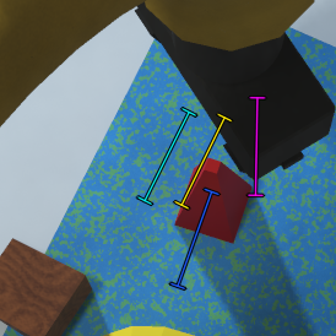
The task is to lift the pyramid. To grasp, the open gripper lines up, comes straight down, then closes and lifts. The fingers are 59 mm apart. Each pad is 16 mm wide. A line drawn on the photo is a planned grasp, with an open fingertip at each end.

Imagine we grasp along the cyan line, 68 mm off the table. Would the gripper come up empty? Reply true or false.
true
